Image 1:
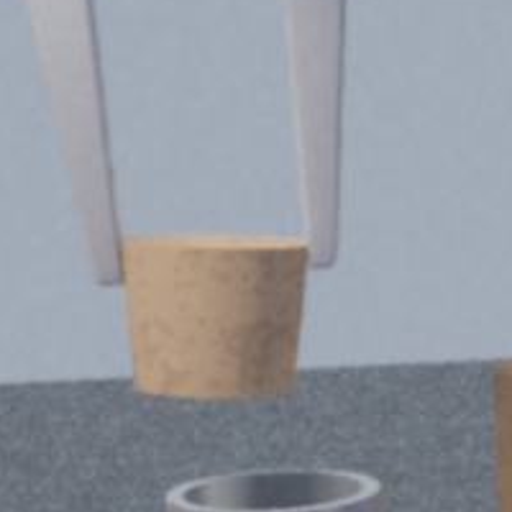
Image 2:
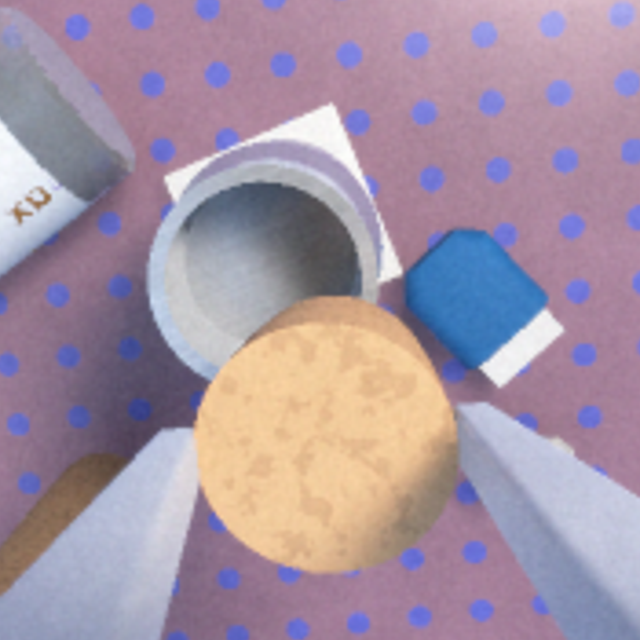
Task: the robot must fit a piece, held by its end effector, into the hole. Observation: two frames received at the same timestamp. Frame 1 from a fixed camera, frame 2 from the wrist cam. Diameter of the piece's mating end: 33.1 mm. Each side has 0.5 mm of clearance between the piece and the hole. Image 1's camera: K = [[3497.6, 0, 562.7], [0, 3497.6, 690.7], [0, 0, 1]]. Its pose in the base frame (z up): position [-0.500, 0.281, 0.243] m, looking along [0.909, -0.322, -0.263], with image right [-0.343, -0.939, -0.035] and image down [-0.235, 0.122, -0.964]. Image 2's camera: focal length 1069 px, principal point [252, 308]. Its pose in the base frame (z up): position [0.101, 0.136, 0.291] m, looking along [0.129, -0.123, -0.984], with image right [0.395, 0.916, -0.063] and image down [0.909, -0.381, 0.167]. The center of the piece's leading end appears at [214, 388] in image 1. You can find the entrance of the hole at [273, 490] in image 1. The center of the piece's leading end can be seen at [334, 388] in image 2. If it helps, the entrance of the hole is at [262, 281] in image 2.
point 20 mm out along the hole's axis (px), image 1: [267, 385]
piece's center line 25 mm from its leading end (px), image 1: [215, 255]
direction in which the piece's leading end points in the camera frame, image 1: [-0.03, 0.98, 0.20]
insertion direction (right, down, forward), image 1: [0.04, 0.96, 0.26]
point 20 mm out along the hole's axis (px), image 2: [255, 299]
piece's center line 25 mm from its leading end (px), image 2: [325, 444]
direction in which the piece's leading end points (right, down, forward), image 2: [0.12, -0.23, 0.96]
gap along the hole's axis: 17 mm
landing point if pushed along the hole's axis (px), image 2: [333, 364]
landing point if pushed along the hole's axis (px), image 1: [219, 476]
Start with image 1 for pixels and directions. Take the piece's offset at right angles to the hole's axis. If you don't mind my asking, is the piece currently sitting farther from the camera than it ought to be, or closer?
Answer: farther
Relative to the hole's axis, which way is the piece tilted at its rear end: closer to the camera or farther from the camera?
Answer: farther
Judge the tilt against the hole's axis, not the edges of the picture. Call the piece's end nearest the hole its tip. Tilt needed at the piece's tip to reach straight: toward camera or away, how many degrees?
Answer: Away, 3°
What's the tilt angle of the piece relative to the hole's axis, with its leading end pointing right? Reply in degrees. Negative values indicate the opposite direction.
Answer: -4
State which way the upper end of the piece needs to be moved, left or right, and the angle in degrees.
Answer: Left, 4 degrees
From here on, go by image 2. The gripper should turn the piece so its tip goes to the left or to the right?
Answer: So the tip goes to the left.
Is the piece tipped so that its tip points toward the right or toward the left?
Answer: Its tip points toward the right.
